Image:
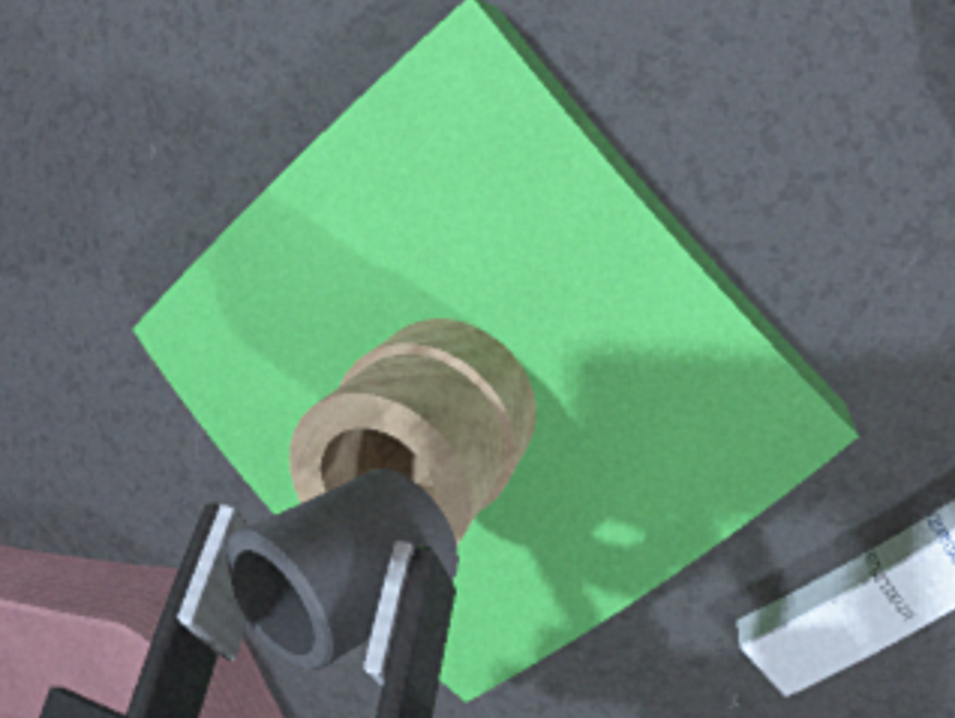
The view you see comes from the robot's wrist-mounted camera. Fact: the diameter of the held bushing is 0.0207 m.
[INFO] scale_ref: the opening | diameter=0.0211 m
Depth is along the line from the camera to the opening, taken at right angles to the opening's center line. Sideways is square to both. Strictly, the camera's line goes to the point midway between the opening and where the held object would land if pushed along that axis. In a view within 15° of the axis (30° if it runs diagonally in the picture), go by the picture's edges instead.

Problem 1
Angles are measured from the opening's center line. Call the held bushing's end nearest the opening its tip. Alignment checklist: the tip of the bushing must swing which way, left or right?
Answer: left
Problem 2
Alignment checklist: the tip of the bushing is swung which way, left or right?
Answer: right
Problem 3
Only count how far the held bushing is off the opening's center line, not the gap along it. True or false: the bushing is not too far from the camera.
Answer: True
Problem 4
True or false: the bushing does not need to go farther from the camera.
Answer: False
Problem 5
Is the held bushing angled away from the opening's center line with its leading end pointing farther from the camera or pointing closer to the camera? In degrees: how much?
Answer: 14 degrees closer
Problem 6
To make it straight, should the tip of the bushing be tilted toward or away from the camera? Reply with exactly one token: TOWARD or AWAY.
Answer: AWAY
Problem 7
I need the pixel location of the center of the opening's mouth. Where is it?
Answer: (376, 484)
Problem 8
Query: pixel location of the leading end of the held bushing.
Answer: (404, 531)
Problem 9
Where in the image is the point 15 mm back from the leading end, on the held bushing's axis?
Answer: (334, 570)
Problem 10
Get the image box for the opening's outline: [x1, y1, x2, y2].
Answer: [320, 428, 435, 538]
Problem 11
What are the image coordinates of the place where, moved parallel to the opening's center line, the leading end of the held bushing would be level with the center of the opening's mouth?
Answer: (434, 491)
